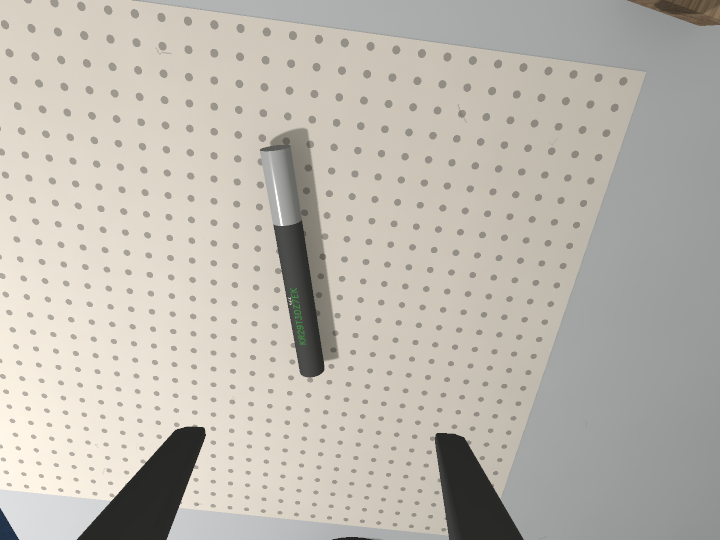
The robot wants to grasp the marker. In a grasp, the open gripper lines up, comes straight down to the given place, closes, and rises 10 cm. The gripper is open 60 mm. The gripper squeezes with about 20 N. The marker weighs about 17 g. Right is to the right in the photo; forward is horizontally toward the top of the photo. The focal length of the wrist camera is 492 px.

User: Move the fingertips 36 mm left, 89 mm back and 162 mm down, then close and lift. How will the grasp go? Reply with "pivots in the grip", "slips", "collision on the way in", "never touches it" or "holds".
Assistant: holds

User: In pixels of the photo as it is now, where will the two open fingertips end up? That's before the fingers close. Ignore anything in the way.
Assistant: [244, 358] and [338, 360]

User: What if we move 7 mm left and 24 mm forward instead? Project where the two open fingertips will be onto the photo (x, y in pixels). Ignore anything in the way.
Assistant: [163, 356] and [412, 362]

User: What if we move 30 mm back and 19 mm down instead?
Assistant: [235, 461] and [421, 466]

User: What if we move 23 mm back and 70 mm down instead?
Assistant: [264, 353] and [410, 357]

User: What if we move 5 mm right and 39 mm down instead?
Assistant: [255, 349] and [435, 353]

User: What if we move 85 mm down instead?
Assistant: [267, 287] and [410, 290]
